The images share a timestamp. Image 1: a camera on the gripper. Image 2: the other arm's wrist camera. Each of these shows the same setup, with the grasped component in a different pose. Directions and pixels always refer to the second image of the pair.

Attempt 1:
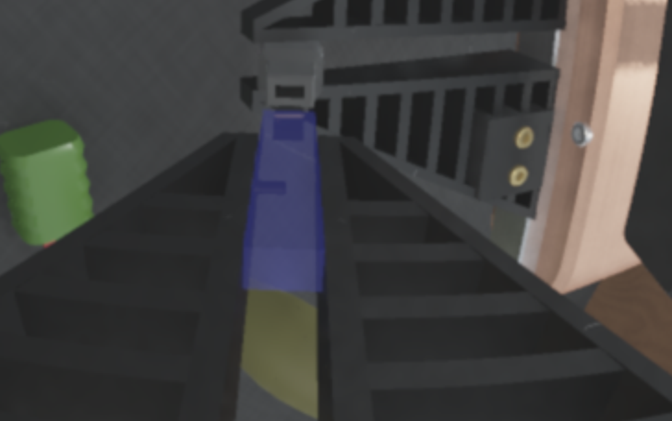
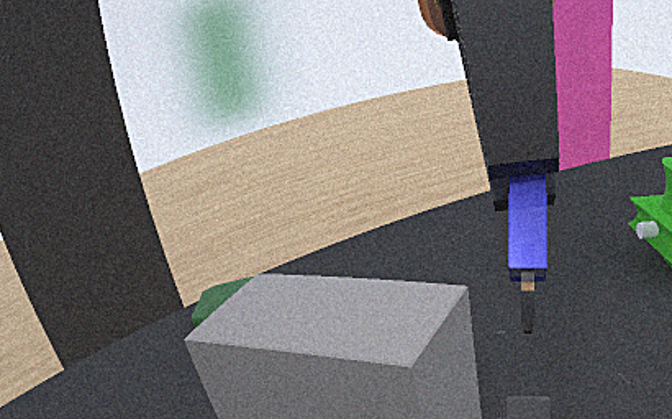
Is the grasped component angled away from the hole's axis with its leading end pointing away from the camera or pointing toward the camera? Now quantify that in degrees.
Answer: 0°
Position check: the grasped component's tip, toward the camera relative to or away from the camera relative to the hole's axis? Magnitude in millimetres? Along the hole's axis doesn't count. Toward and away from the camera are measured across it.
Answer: 0.0 mm
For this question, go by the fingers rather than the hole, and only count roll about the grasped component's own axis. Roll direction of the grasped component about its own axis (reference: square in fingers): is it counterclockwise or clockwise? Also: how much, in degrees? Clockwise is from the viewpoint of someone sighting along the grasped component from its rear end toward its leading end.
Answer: 0°
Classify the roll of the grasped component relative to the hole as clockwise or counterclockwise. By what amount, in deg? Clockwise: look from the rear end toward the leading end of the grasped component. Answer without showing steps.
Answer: 0°
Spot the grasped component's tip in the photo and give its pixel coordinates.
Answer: (527,332)
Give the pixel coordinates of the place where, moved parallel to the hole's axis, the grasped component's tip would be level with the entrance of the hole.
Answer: (527,397)

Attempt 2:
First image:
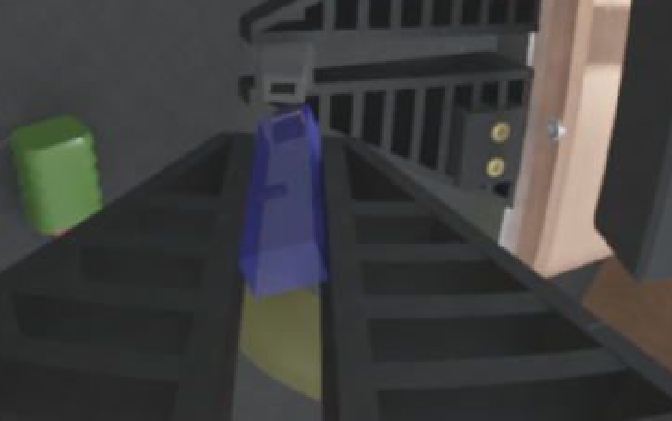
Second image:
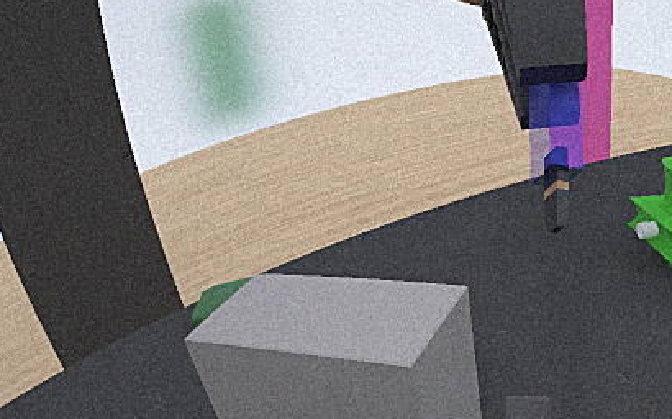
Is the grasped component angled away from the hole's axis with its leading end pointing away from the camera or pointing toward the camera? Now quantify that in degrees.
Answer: 0°
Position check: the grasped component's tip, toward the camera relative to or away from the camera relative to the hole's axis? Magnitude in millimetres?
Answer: toward, 1.0 mm
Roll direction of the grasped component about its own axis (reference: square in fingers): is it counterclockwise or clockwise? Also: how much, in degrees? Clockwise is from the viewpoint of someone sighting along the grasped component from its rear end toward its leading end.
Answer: counterclockwise, 21°
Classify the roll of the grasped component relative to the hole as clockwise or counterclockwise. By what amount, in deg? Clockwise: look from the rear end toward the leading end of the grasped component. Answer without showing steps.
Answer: counterclockwise, 21°
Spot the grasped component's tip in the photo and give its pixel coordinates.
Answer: (556,229)
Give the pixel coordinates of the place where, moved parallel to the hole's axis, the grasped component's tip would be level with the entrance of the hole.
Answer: (558,397)

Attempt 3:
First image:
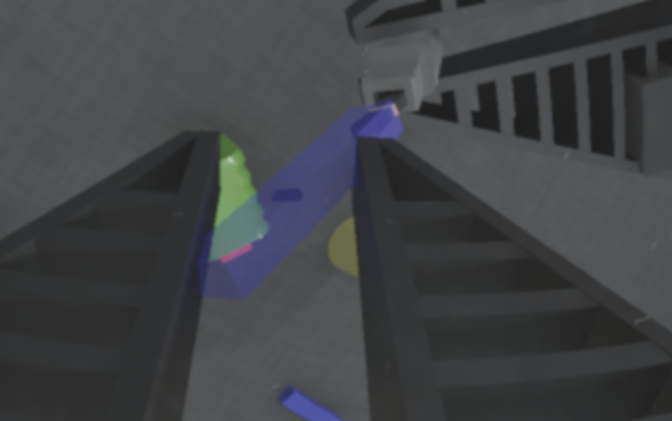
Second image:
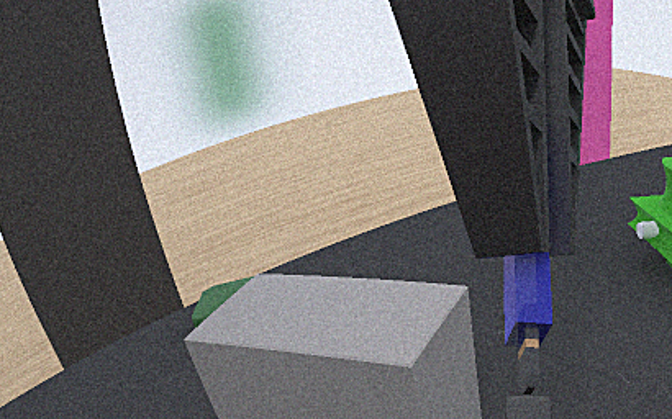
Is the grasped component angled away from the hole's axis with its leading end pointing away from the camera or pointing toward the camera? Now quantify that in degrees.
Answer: toward, 17°
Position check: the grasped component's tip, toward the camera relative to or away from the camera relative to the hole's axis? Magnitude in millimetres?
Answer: toward, 1.2 mm
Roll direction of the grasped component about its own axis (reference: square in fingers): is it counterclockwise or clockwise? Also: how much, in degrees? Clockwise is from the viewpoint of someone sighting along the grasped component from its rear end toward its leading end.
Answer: counterclockwise, 30°
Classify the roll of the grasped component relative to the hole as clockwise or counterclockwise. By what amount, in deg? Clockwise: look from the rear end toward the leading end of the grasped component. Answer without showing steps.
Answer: counterclockwise, 13°
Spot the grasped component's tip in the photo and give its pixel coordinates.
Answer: (529,390)
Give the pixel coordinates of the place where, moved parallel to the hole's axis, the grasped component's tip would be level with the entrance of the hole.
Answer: (529,396)
